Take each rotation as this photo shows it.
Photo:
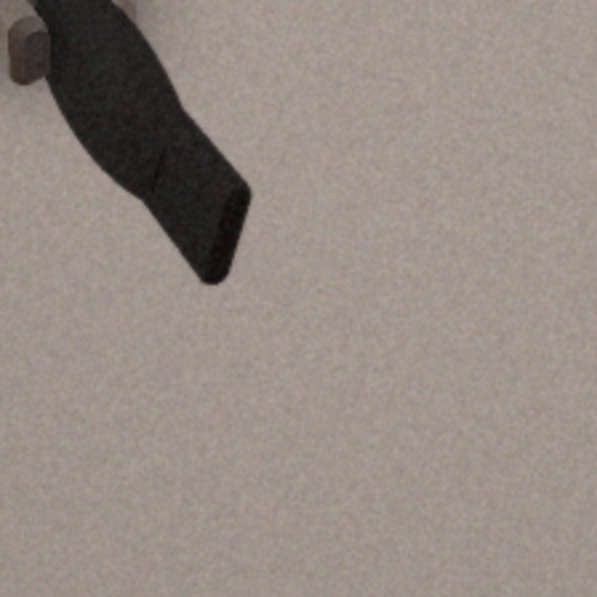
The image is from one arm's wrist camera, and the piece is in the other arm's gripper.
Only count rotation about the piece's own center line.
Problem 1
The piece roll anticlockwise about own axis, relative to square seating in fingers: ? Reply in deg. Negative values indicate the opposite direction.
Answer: -13

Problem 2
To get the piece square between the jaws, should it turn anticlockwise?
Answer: Yes
